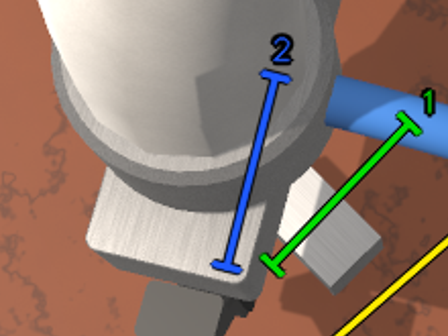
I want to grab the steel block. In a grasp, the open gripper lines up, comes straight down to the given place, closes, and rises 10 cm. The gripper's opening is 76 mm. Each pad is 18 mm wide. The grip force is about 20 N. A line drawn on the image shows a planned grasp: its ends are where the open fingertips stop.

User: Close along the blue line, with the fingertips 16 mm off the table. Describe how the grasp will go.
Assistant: It slips out as the fingers close.
